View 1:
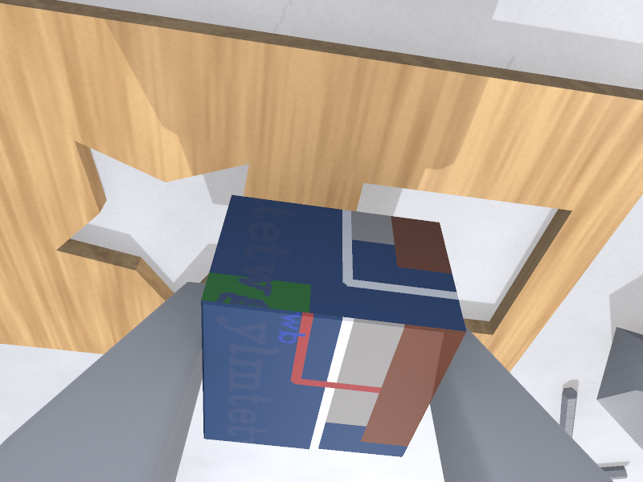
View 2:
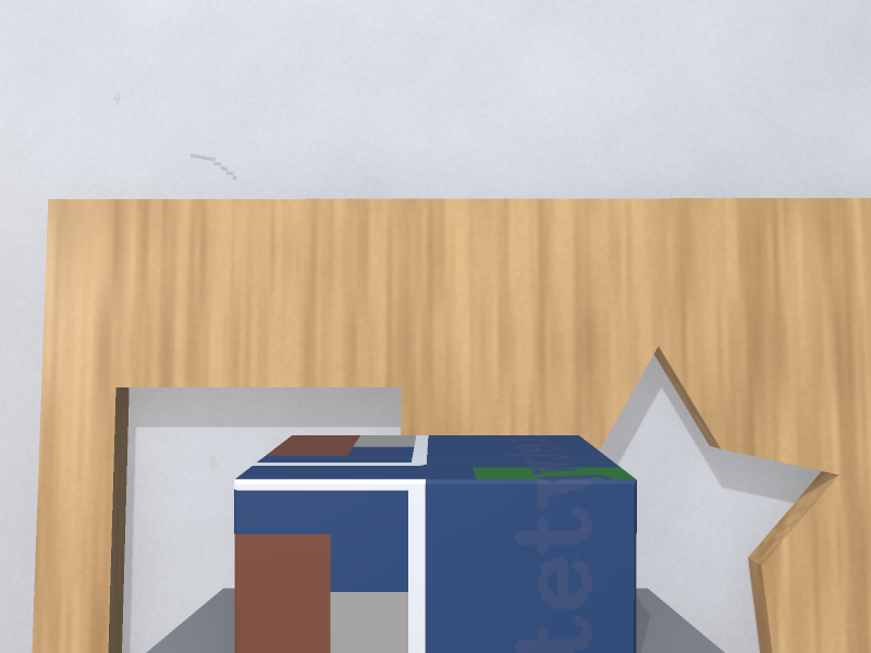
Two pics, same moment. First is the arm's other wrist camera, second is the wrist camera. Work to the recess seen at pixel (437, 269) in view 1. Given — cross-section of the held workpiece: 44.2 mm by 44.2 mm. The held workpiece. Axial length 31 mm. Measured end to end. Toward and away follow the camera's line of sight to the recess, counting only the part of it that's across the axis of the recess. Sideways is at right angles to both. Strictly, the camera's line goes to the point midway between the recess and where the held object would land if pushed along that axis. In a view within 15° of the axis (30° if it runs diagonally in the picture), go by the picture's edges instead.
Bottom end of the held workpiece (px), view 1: (322, 281)
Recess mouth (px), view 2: (255, 532)
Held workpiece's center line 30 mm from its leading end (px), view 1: (317, 390)
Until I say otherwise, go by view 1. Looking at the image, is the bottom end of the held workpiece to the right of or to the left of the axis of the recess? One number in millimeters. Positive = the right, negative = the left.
-29
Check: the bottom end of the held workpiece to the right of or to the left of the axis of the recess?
Left
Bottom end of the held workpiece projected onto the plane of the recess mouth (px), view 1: (323, 245)
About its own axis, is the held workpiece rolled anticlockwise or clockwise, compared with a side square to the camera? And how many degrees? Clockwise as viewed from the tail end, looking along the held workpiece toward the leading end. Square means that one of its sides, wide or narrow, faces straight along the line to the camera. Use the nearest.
Clockwise, 6.6 degrees
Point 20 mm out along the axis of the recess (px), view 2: (218, 566)
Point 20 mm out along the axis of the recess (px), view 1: (448, 331)
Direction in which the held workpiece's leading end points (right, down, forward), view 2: [0.00, 0.00, 1.00]
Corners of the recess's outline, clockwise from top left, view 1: (363, 182), (572, 210), (492, 334), (330, 316)
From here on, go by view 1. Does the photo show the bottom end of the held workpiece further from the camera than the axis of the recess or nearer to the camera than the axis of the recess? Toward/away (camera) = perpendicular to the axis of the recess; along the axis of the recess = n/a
Nearer
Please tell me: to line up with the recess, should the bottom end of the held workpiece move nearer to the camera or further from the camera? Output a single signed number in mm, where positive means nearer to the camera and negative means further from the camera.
-12
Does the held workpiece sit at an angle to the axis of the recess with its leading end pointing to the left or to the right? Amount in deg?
Left, 0.6 degrees
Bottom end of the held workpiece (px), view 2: (435, 578)
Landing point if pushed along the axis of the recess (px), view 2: (435, 555)
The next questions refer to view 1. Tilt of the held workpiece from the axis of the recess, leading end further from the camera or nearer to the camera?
Further
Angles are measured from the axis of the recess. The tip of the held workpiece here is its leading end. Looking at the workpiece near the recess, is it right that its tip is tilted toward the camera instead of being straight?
No
